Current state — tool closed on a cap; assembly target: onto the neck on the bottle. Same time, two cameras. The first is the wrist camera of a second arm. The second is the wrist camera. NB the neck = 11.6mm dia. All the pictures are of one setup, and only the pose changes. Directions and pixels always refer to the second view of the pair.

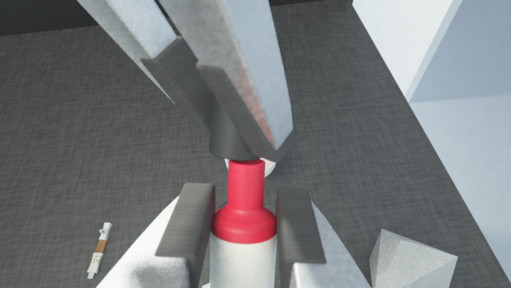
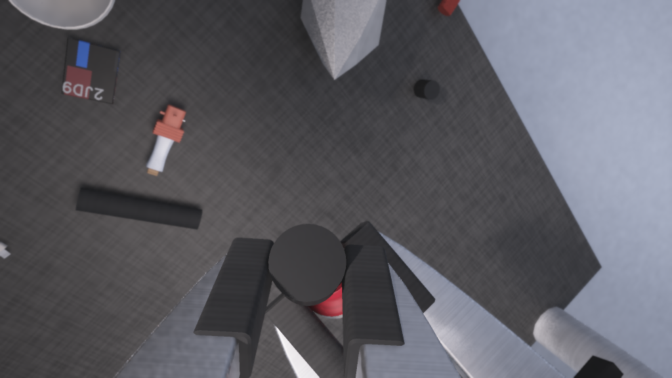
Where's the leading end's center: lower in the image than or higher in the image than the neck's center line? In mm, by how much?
0 mm

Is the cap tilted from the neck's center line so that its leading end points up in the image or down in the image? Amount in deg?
1° up

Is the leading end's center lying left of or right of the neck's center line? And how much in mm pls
5 mm left

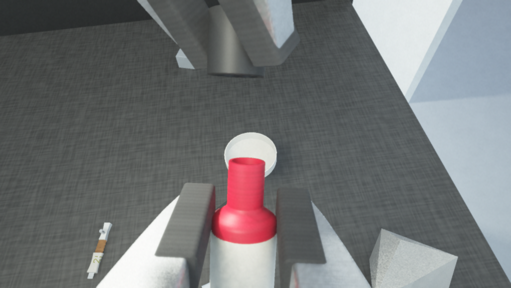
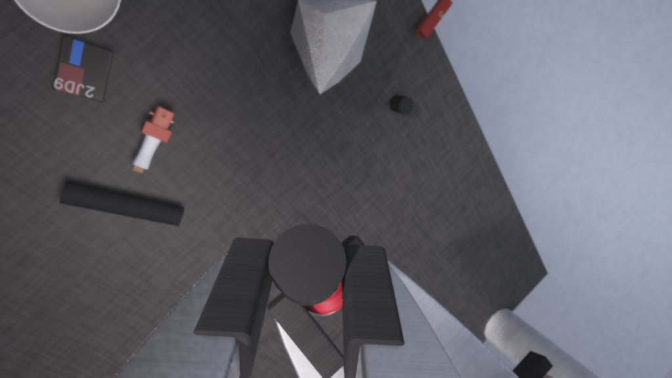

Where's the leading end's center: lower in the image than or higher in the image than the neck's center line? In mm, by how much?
1 mm lower

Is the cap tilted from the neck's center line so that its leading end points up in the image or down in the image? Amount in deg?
0°

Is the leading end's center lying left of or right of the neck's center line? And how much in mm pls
5 mm left

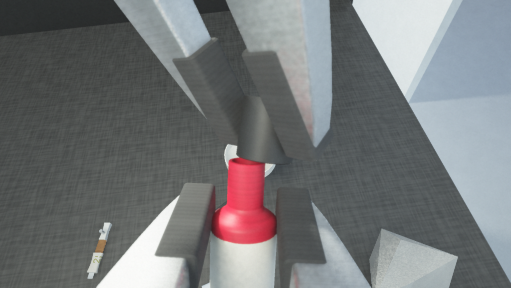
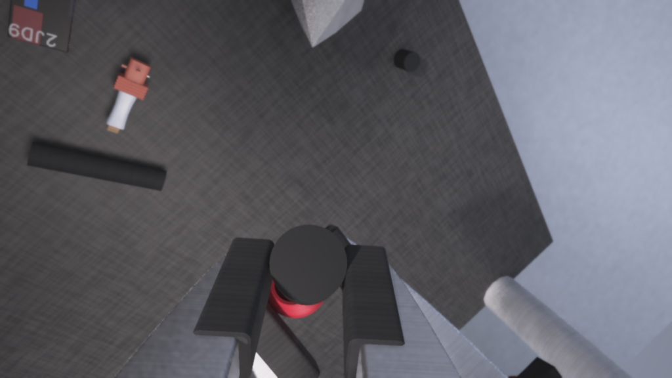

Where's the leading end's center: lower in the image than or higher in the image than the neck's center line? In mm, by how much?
3 mm higher

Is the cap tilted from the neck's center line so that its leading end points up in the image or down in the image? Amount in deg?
5° down

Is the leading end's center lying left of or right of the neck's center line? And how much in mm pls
4 mm right

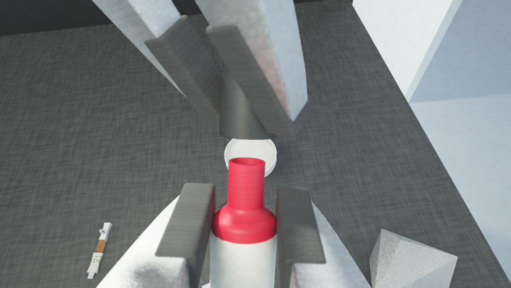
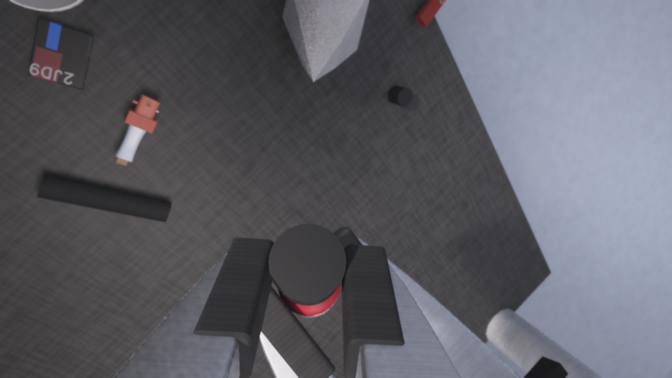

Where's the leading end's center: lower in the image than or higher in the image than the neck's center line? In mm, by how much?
0 mm

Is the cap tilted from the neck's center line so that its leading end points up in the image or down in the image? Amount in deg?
0°

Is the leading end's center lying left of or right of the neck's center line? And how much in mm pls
0 mm

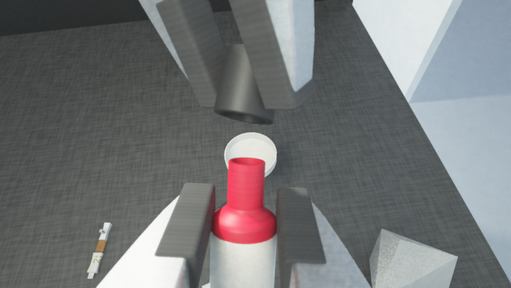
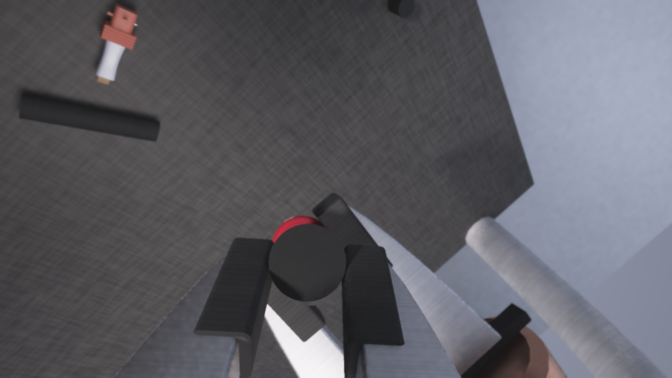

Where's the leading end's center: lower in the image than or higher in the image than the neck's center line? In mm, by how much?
5 mm lower

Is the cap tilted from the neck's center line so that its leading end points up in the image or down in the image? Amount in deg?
15° down

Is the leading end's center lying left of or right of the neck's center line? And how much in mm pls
2 mm right

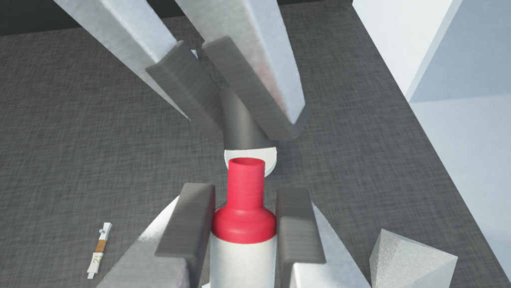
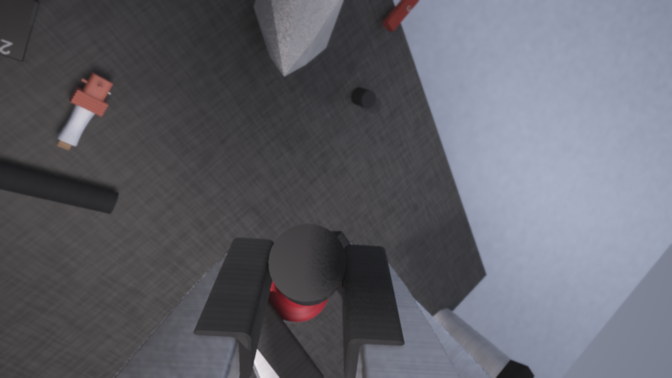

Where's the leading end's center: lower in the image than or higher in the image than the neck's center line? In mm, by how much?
2 mm higher

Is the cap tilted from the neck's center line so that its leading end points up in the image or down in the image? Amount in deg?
0°

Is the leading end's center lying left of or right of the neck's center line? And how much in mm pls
0 mm
